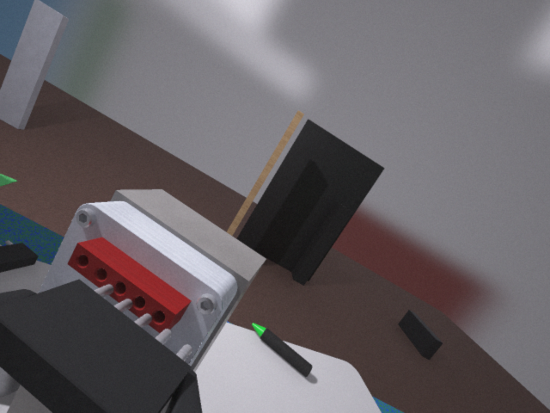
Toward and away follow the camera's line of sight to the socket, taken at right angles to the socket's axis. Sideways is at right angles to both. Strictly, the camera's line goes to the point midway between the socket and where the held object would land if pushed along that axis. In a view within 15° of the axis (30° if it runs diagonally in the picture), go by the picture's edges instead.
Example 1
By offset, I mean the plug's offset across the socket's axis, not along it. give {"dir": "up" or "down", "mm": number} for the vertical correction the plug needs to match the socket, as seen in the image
{"dir": "up", "mm": 13}

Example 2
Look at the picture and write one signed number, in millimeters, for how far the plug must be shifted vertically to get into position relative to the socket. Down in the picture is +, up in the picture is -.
-13 mm

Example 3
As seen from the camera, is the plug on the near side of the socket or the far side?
near

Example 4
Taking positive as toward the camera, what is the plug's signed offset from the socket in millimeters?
+4 mm

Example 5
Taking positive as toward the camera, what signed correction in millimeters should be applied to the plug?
-4 mm

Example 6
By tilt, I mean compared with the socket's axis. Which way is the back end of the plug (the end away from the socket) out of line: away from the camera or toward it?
Toward it

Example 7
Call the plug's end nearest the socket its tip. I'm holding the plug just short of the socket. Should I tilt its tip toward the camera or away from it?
Toward the camera.
